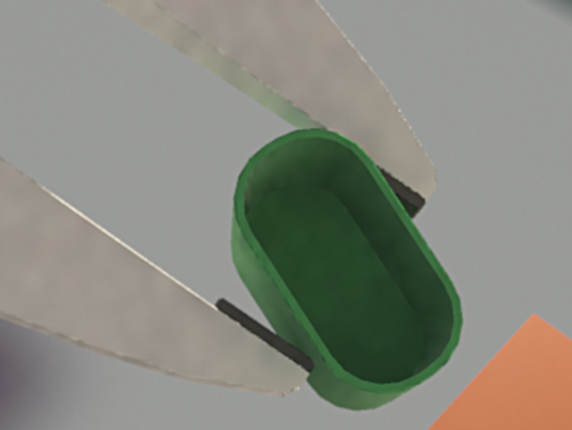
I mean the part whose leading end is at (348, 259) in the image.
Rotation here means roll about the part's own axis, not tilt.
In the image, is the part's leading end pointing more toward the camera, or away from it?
Toward
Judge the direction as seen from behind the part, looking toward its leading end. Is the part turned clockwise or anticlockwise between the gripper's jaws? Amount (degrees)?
Anticlockwise, 23°
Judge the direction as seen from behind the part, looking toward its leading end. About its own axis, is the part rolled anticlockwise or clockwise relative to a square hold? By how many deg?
Anticlockwise, 23°
